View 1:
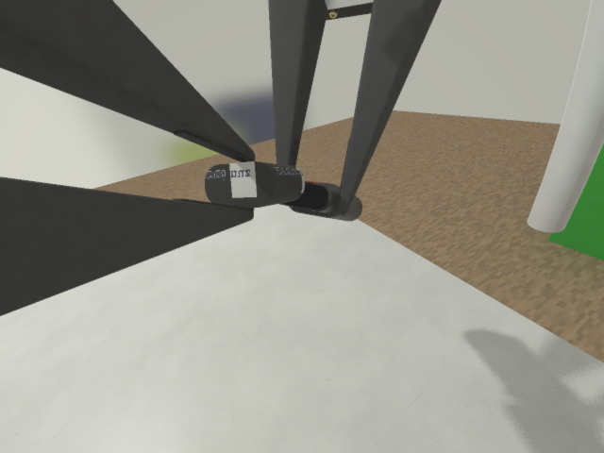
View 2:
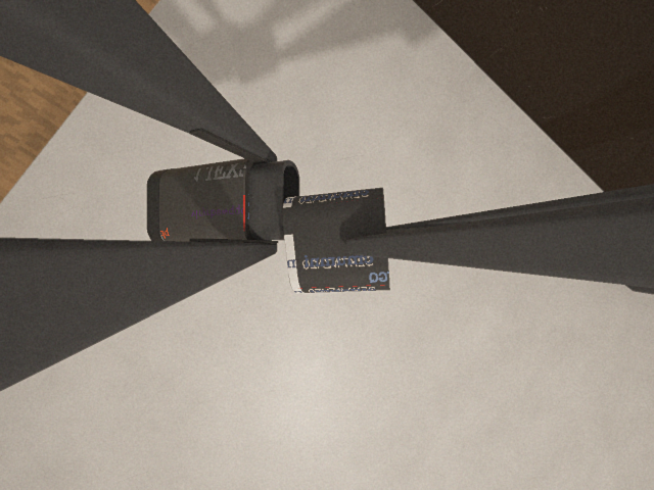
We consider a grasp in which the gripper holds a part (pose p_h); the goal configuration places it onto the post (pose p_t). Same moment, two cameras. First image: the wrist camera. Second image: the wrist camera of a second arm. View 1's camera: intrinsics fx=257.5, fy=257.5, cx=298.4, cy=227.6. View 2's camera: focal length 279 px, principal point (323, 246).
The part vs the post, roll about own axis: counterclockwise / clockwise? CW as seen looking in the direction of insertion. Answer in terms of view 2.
counterclockwise

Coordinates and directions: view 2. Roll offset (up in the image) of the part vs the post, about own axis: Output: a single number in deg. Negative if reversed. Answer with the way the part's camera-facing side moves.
-9

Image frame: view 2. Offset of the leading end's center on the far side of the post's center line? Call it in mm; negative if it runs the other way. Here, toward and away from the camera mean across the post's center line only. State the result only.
-4.9

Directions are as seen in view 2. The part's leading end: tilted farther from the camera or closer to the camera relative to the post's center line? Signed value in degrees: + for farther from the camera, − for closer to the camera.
-10

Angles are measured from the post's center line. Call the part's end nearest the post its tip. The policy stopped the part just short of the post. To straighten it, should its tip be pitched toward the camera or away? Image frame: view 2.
Its tip should be pitched away from the camera.

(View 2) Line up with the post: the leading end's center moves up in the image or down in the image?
up

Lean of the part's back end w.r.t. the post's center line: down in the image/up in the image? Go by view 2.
up

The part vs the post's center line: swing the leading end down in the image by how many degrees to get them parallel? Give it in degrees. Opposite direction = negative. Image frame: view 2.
-3

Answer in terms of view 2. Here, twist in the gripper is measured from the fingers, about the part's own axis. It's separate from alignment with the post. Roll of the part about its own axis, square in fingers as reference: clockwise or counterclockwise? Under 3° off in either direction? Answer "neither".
neither
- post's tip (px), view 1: (304, 195)
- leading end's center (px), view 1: (274, 184)
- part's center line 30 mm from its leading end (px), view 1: (242, 185)
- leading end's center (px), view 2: (293, 245)
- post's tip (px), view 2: (291, 200)
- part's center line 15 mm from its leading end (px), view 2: (333, 242)
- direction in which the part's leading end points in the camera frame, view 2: [-0.98, 0.07, 0.21]
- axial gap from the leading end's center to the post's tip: 2.6 mm
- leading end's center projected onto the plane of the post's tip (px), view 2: (287, 245)
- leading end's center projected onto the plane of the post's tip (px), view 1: (276, 185)
